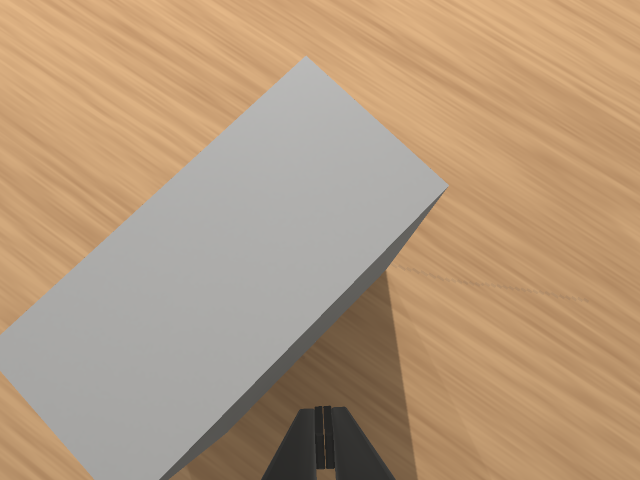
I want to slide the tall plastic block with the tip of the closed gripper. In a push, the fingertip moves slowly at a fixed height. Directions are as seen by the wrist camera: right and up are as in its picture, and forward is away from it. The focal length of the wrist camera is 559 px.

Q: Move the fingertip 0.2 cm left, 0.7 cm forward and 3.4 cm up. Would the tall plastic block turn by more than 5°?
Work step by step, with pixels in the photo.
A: The push goes from [323, 421] to [317, 290].
In the photo, it goes mostly up.
The center of mass is at [255, 296]. Projected to the push's height, it's at [269, 309].
The push's line passes right of the center of mass.
Pushing up, right of the center of mass, turns it counterclockwise.
Answer: Yes.

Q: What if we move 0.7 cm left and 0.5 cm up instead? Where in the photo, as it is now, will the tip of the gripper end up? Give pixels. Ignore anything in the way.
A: [297, 404]

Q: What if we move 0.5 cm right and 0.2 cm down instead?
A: [343, 430]

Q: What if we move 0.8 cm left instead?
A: [294, 421]
